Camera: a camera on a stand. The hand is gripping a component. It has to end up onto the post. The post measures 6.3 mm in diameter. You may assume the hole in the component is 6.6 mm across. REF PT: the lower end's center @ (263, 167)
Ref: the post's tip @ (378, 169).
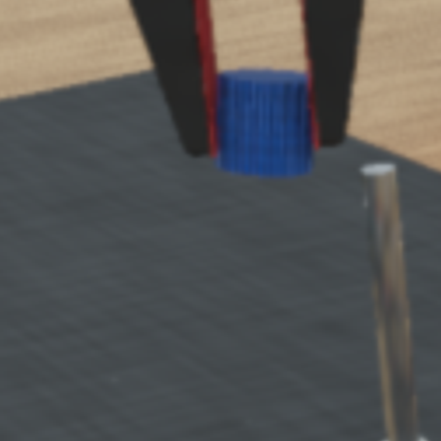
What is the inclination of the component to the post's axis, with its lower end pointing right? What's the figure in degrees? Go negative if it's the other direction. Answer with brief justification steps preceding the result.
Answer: Lower end at (263, 167)
10 mm back along its center line: (266, 115)
If it were straight, that would be at (258, 116)
The difference has a component of 8.0 px right
At about 5.31 px/mm, that's 8.0 / 5.31 = 1.5 mm
Its upper end leans asin(1.5 / 10) = 9° that way, so its lower end points left
Final answer: -9
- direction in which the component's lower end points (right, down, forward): [-0.04, 0.98, 0.21]
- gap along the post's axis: 2.1 mm
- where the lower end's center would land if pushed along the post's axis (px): (264, 178)
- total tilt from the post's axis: 10°
